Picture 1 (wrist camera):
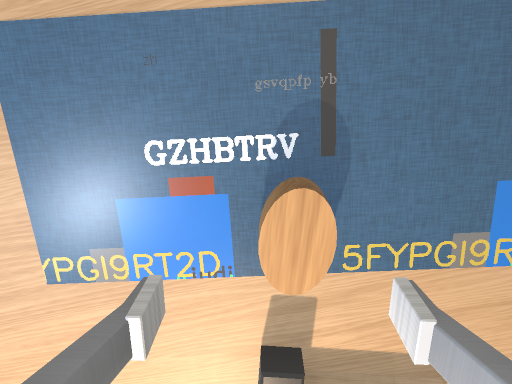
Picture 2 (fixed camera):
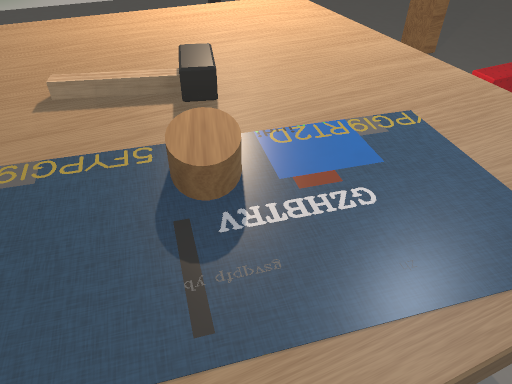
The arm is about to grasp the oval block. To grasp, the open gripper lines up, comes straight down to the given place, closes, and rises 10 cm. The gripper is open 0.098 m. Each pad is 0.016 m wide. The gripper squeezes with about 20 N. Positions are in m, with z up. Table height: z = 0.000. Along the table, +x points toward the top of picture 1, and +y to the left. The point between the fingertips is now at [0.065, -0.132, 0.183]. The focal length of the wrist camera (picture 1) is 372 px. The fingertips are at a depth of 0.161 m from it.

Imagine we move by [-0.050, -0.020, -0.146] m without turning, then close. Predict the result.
The fingers miss it, and close on air.

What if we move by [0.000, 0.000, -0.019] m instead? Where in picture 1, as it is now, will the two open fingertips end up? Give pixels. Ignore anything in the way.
[174, 271] and [377, 273]

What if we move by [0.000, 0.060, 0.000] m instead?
[28, 292] and [251, 295]

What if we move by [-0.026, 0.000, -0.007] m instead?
[171, 333] and [380, 336]

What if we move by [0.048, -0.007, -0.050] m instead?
[194, 160] and [381, 161]

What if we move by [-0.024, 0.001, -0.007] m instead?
[169, 330] and [377, 333]

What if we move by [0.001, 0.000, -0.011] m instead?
[170, 278] and [382, 280]
